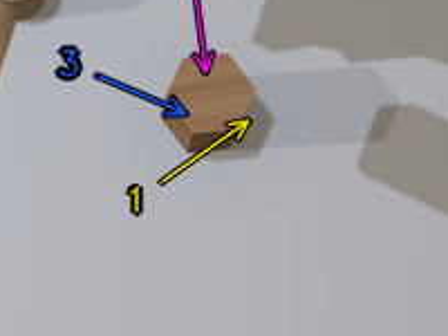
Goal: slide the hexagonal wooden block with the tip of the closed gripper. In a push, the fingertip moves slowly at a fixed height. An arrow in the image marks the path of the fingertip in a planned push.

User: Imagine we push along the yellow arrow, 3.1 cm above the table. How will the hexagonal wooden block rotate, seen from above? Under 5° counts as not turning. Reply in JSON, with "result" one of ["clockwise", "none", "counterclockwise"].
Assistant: {"result": "counterclockwise"}
